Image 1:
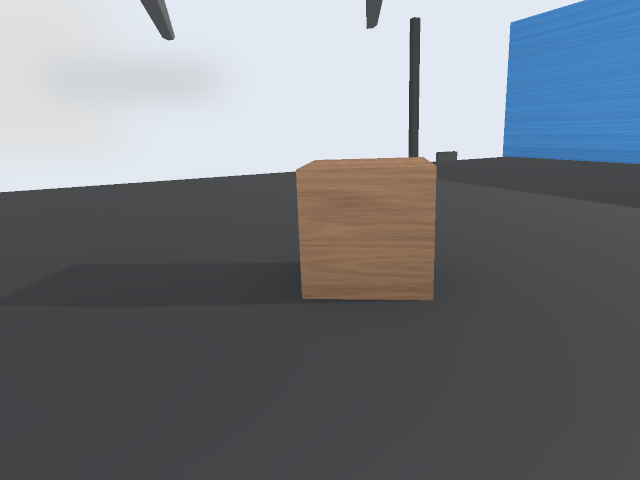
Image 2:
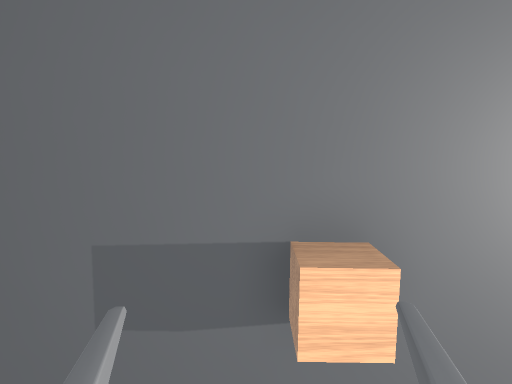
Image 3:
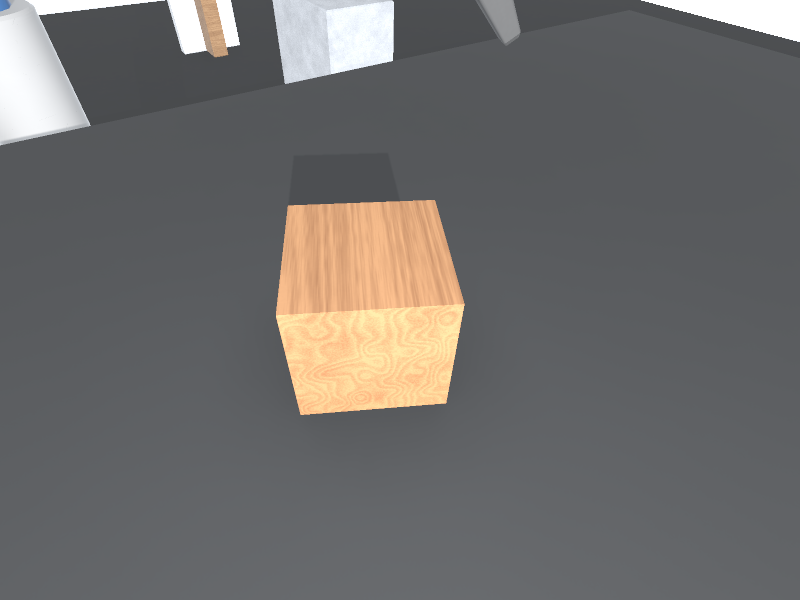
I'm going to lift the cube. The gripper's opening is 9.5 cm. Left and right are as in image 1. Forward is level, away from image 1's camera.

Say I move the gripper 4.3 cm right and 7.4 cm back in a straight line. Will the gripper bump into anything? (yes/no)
no
